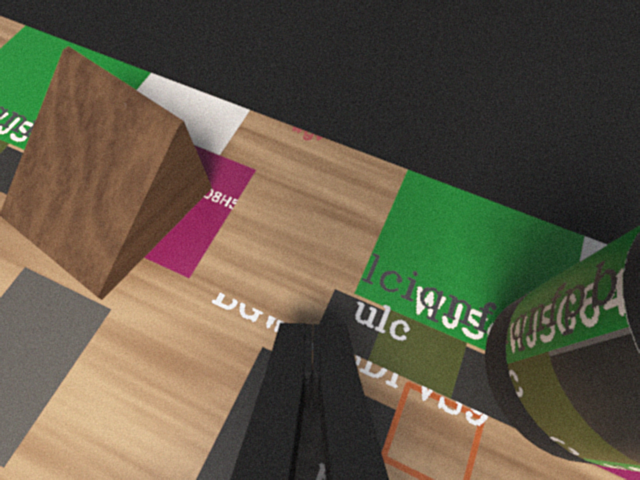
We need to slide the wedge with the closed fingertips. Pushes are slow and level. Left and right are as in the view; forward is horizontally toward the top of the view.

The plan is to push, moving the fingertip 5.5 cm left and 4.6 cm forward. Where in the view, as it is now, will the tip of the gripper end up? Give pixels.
(141, 191)

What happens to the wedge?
It slides along with almost no turn.

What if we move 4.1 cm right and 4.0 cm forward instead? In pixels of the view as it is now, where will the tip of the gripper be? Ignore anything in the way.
(444, 212)

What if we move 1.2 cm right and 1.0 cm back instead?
(357, 379)
